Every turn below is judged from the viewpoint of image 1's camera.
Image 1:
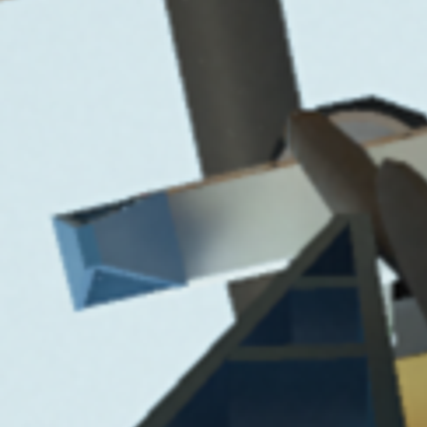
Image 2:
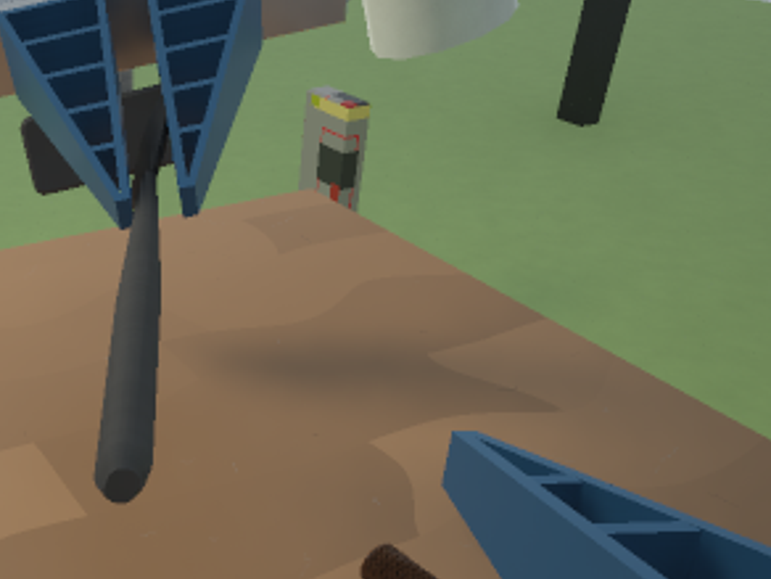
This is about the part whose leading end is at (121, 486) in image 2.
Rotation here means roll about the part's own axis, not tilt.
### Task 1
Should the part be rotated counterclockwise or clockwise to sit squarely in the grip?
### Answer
clockwise
